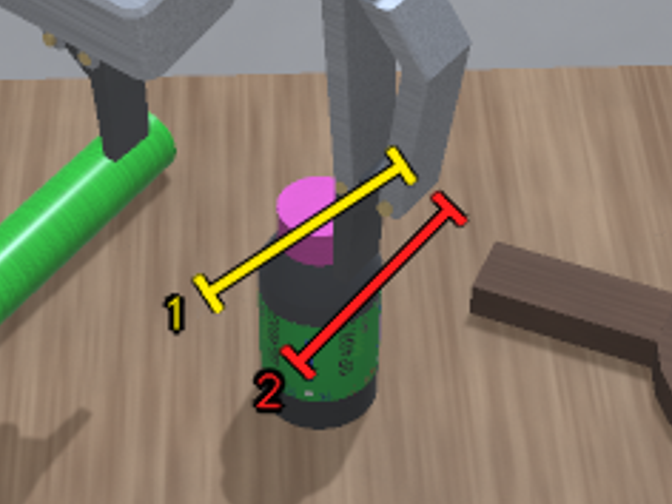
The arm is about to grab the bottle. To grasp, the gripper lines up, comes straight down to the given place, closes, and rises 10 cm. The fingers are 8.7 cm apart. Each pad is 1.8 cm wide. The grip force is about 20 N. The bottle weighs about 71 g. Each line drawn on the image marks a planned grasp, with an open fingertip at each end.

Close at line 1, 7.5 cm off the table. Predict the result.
It's held firmly, and lifts cleanly.
